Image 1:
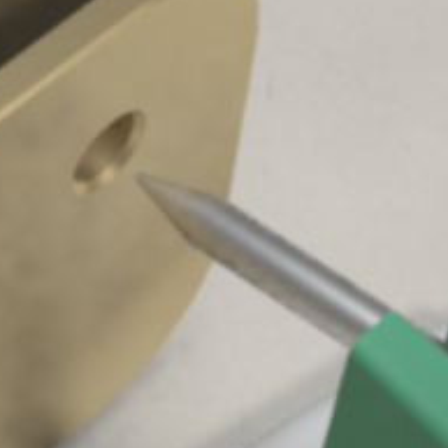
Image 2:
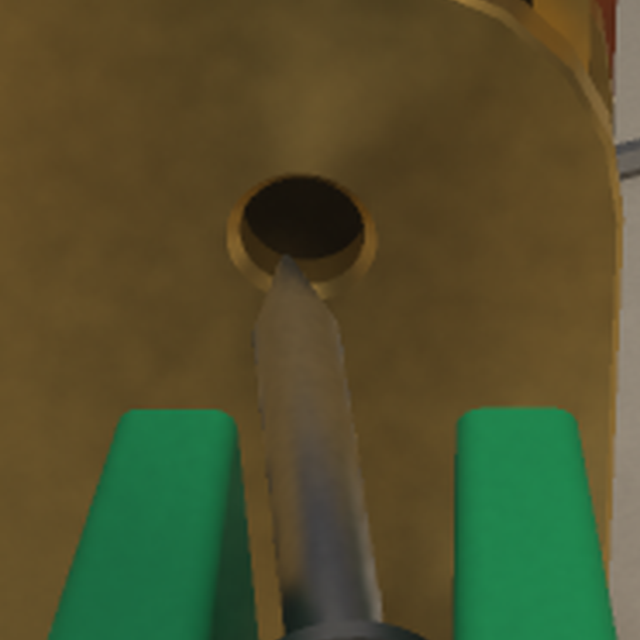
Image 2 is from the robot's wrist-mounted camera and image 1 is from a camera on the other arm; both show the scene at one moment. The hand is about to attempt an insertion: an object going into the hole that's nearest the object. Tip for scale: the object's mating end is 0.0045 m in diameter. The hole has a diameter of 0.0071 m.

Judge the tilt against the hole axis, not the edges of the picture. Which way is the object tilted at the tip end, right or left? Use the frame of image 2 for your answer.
Left
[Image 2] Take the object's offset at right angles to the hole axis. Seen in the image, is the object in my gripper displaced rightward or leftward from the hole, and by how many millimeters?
Leftward, 0.7 mm
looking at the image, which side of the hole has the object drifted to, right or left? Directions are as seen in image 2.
left
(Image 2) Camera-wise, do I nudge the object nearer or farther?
farther
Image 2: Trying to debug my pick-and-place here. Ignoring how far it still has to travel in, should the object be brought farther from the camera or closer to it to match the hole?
Farther
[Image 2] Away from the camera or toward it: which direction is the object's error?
Toward the camera.
